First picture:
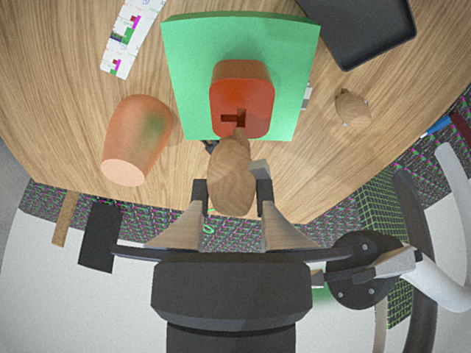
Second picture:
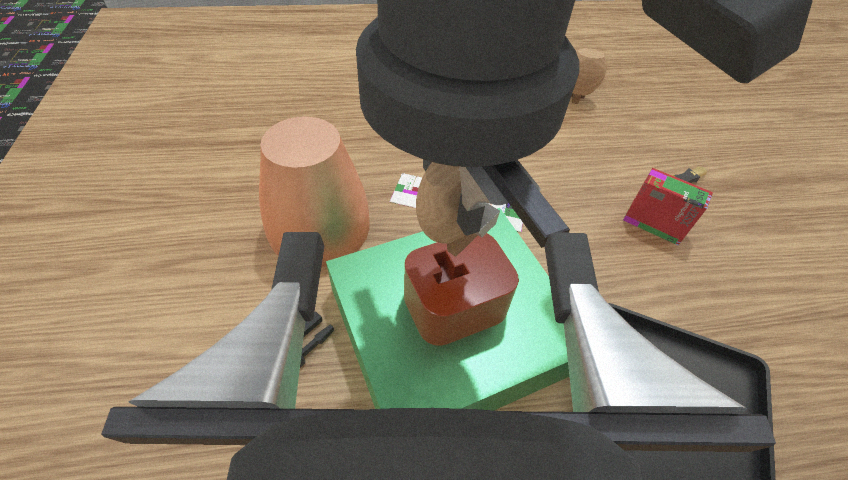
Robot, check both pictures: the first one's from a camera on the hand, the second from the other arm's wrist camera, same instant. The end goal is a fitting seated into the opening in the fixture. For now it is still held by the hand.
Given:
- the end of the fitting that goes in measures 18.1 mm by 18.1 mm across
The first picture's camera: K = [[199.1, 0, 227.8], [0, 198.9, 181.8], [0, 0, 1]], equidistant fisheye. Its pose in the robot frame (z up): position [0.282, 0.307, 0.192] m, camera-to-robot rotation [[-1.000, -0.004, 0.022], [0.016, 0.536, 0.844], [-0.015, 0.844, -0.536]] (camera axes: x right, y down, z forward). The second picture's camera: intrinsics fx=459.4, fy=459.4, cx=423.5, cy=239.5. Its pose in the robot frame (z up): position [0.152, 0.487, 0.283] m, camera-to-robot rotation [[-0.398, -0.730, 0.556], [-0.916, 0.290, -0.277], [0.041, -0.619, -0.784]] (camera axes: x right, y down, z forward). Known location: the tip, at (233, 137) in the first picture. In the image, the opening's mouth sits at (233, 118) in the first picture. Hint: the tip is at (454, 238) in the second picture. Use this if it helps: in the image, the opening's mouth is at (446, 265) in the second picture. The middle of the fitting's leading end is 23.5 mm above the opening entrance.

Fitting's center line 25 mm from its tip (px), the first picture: (232, 169)
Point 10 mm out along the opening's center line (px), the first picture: (233, 127)
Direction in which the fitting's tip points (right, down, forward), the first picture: [0.03, -0.90, 0.42]
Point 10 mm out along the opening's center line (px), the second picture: (448, 254)
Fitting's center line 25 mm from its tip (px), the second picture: (452, 207)
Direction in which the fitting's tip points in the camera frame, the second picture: [0.08, 0.59, 0.80]
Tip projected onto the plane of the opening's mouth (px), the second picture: (450, 263)
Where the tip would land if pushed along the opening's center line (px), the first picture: (233, 116)
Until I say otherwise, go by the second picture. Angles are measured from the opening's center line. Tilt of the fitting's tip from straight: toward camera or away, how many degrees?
Away, 3°
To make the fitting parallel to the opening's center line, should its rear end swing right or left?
Right
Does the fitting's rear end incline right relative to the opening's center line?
No
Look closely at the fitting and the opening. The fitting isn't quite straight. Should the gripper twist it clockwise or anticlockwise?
clockwise
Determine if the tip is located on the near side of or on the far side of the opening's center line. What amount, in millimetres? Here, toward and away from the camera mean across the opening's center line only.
1 mm to the far side
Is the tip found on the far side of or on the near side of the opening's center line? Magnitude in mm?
1 mm to the far side
